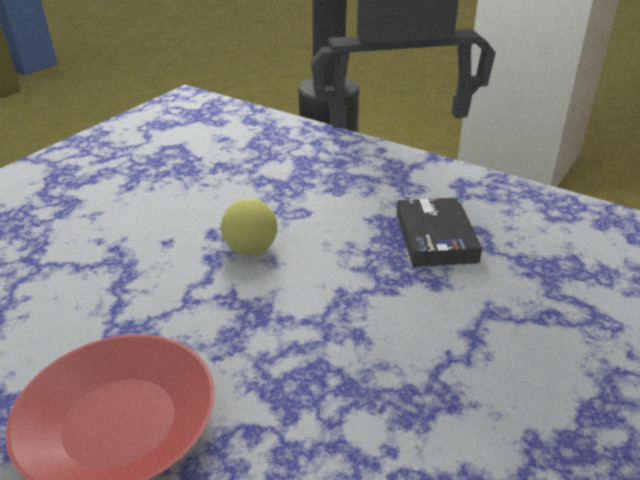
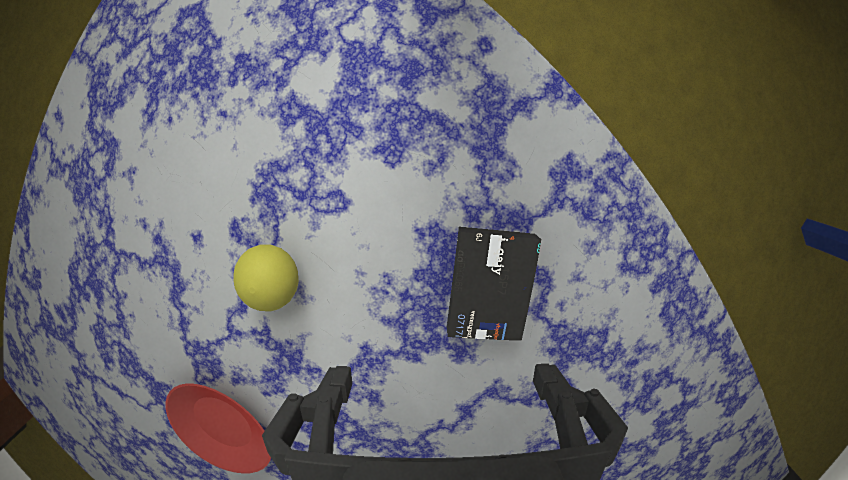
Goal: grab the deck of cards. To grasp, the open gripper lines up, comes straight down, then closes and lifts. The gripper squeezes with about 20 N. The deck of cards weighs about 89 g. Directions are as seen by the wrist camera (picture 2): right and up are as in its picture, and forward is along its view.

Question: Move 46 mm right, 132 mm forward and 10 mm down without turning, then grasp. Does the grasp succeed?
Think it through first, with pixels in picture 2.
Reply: Open fingertips: [432, 334] and [540, 331]
Their height above the table: 9 mm
Way in: clear.
The fingers overlap it by 9 mm from their tips.
Width at the pads: 65 mm
Once gripped, the pads press on it head-on.
Weight: about 89 g
Center of mass: [491, 286], 45 mm horizontally from the middle of where it's gripped
The pads can hold that.
Answer: Yes
